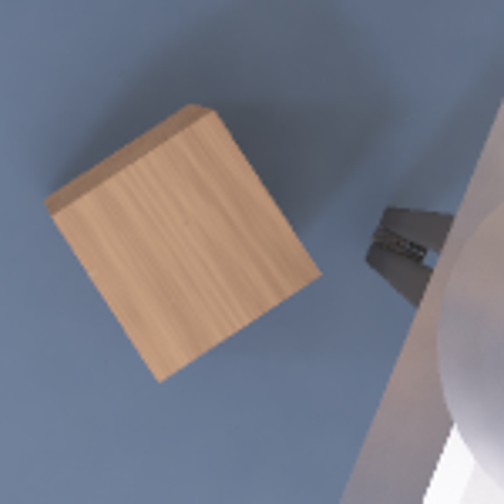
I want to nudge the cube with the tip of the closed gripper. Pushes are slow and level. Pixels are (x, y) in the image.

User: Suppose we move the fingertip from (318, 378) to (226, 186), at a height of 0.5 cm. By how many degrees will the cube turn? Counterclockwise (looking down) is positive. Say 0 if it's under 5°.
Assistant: 43

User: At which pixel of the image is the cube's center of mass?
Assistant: (175, 235)

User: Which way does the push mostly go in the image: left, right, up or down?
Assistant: up
